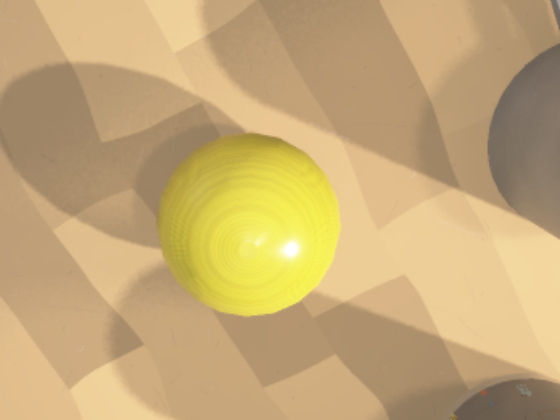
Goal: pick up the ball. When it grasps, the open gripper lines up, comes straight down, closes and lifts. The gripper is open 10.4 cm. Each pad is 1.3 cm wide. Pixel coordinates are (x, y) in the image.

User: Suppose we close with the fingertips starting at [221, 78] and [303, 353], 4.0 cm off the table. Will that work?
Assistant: Yes
